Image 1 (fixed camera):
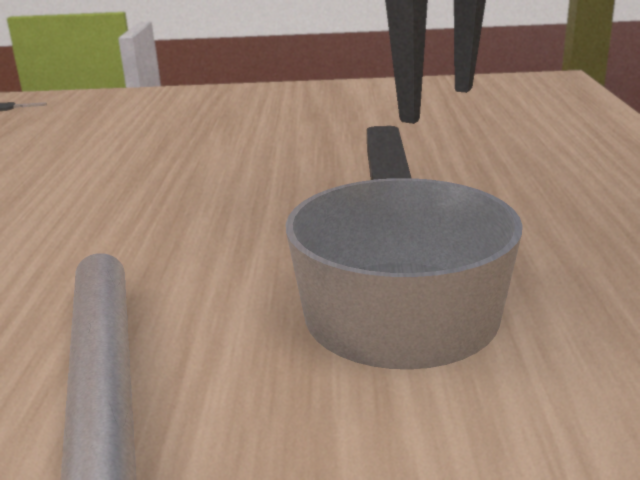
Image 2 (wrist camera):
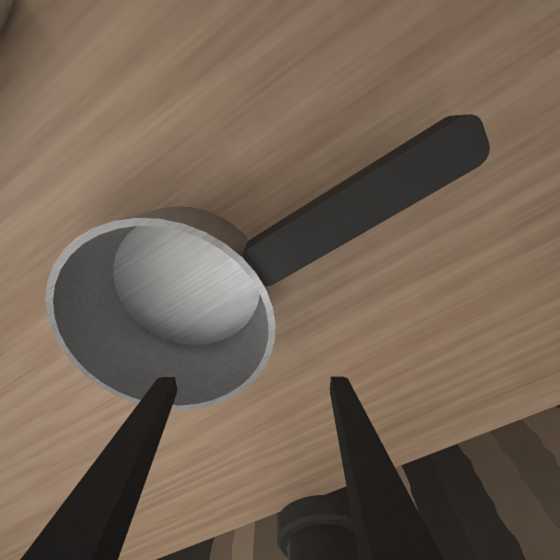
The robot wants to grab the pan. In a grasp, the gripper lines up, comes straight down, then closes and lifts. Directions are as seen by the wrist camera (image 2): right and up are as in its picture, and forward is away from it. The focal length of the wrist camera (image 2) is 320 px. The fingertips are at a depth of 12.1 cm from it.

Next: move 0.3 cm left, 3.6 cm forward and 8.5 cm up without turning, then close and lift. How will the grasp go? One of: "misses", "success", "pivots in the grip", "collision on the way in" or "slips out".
collision on the way in

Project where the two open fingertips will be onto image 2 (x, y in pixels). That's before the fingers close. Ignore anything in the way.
[194, 186] and [313, 185]

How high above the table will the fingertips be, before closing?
2.7 cm

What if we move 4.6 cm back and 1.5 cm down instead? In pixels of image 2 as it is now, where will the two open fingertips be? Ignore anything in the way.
[111, 512] and [361, 511]

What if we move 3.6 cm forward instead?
[200, 359] and [318, 359]

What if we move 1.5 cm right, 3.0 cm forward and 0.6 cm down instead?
[228, 376] and [351, 375]

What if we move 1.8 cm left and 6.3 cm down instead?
[128, 550] and [282, 549]
